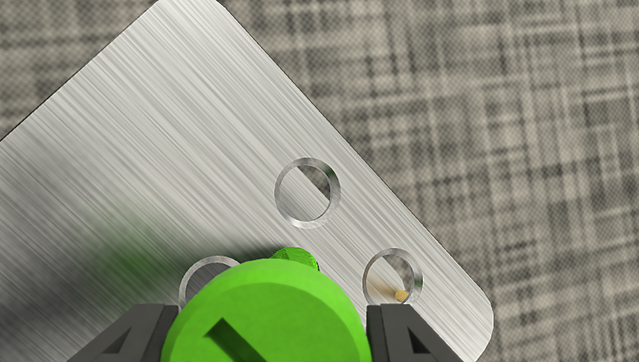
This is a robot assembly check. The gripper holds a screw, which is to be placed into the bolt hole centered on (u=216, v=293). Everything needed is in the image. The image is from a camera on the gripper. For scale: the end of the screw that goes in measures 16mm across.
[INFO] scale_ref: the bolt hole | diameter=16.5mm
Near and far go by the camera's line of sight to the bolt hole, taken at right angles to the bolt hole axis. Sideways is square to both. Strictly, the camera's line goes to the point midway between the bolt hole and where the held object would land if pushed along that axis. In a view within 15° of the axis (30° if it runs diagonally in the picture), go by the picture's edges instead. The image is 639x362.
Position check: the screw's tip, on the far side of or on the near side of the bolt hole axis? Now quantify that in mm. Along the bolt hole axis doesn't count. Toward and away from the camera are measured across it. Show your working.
Tip at [292, 274], bolt hole at [216, 293]
Gap along the axis ≈ 2.8 mm
Pushed straight in, it lands at [289, 273]
Its miss has a component of 59.0 px to the far side
Scale that way ≈ 3.43 px/mm
Offset = 59.0 / 3.43 = 17.2 mm
=> far side, 17.2 mm
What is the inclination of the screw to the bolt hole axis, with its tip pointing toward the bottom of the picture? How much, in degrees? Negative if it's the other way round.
-11
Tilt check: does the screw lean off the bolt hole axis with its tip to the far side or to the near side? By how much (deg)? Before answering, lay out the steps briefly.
Tip at [292, 274]
50 mm back along its center line: [283, 310]
If it were straight, that would be at [370, 298]
The difference has a component of 70.2 px to the near side
At about 4.35 px/mm, that's 70.2 / 4.35 = 16.1 mm
Its tail end leans asin(16.1 / 50) = 19° that way, so its tip points to the far side
=> far side, 19°
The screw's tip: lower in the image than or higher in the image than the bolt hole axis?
higher
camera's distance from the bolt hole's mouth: 19.4 cm
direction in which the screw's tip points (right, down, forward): [0.00, -0.02, 1.00]
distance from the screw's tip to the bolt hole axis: 21.4 mm
